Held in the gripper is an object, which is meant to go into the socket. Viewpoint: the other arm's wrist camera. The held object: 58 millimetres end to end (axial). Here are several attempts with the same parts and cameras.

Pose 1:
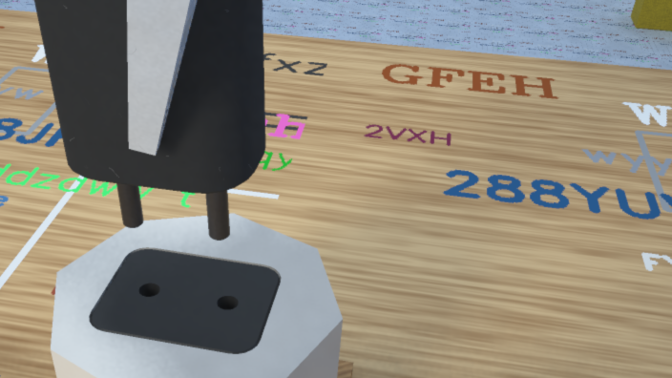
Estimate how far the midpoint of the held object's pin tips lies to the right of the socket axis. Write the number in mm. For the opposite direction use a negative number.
-1.6

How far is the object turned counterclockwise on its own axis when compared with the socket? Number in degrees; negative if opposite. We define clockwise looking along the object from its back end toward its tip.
-2

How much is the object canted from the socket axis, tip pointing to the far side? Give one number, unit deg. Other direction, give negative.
0

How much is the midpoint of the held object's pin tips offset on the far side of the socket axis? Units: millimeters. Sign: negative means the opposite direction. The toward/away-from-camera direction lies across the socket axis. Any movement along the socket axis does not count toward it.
-5.5
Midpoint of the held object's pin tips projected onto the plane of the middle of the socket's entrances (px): x=182, y=312

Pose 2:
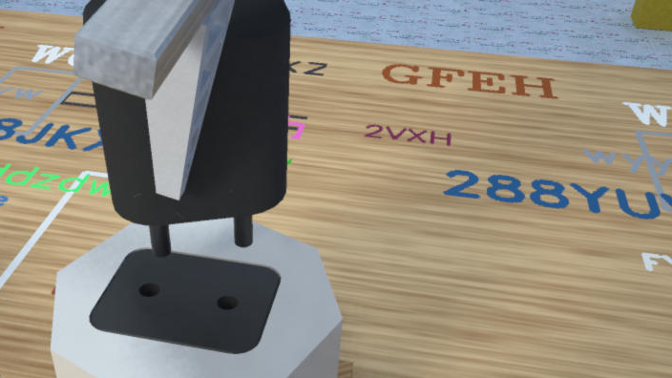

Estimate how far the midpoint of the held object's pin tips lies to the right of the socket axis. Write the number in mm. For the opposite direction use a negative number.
+4.1

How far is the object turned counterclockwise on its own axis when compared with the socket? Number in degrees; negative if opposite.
+24

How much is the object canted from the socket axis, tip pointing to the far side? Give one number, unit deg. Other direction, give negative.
+4

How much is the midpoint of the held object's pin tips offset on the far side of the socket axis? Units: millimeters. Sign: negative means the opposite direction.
+5.9
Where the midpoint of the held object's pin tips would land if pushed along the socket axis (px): x=204, y=279

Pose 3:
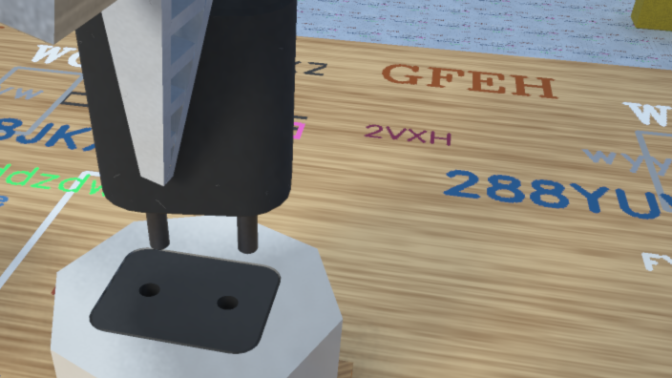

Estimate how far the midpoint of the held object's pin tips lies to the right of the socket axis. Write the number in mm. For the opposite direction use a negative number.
+4.1

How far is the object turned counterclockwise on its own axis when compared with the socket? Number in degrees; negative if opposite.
+9

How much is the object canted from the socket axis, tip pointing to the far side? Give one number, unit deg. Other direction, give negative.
+3

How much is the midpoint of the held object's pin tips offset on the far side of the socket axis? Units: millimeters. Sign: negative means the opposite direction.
-4.2
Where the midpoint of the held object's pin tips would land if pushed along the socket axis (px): x=206, y=307

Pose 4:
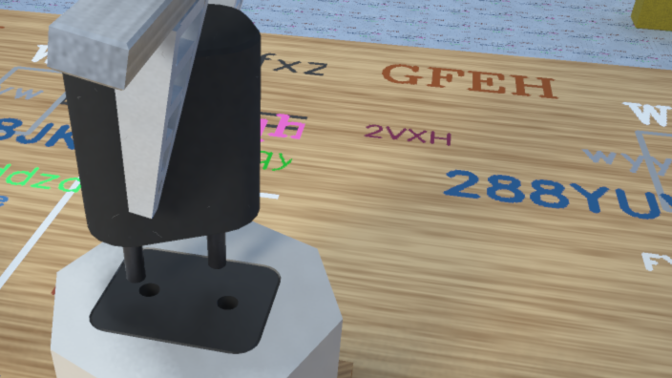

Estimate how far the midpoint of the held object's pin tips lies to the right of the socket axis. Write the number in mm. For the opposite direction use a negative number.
-2.1

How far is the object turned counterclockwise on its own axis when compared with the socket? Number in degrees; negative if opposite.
+30

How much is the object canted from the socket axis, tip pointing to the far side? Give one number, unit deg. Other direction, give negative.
0

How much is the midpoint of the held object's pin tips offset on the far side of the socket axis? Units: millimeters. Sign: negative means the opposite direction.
+3.6
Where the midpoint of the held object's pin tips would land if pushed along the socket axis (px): x=178, y=287

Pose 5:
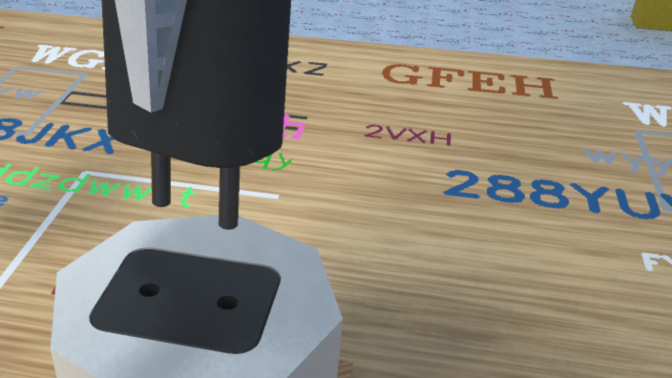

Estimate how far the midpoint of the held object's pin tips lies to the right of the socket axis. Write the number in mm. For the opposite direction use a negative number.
+2.4

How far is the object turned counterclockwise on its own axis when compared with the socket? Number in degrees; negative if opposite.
-21

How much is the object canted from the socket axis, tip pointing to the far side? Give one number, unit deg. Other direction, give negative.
-10

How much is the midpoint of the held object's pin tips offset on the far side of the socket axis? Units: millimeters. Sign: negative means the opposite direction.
+6.2
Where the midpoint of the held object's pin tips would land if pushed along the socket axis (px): x=197, y=278

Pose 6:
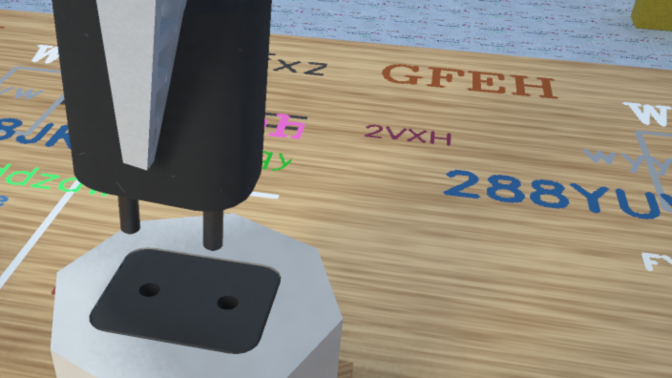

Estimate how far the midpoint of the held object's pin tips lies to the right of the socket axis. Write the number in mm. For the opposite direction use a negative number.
-2.8

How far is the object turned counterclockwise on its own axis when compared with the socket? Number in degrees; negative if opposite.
-1

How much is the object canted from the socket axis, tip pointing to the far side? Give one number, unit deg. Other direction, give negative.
+2

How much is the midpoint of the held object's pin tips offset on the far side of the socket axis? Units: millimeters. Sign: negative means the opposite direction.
+0.6
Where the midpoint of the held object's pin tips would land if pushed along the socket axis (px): x=176, y=295

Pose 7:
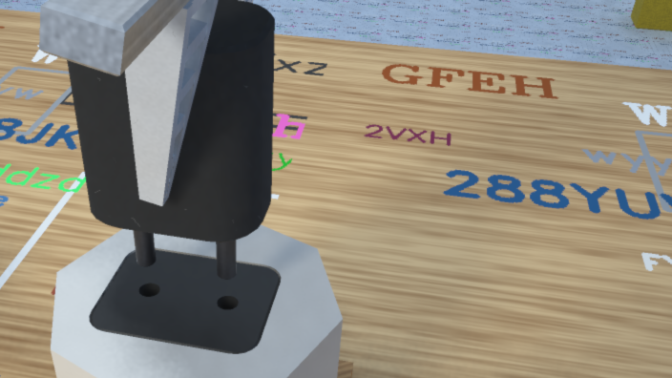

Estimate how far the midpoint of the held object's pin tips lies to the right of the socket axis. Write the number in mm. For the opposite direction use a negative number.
0.0

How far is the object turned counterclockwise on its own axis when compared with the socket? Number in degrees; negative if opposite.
0

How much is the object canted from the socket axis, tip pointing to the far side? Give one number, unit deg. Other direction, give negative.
0

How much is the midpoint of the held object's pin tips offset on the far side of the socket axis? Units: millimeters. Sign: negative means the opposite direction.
0.0
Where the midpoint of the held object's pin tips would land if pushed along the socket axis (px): x=188, y=296

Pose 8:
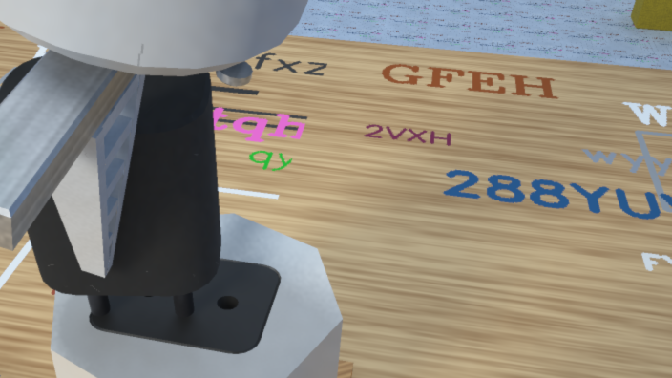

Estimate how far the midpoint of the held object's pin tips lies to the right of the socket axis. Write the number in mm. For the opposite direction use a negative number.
-10.6

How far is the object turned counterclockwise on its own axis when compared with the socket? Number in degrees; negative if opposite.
+12

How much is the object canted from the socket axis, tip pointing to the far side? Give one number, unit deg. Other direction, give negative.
+6

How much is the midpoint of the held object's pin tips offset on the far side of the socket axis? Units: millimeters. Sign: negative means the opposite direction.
-4.2
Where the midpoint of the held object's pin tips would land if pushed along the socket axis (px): x=143, y=312
